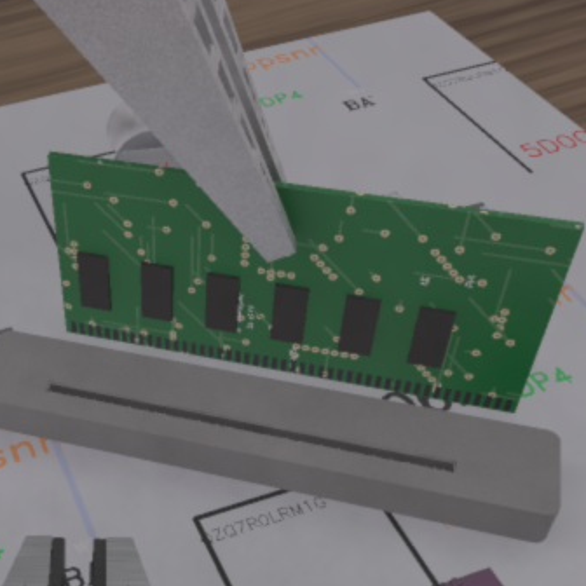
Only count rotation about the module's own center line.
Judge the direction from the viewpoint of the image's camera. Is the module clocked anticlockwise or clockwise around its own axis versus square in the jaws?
Clockwise
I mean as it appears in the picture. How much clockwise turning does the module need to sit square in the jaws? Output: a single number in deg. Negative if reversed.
-10.2
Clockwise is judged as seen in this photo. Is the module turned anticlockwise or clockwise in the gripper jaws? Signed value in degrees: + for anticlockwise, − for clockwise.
-10.2
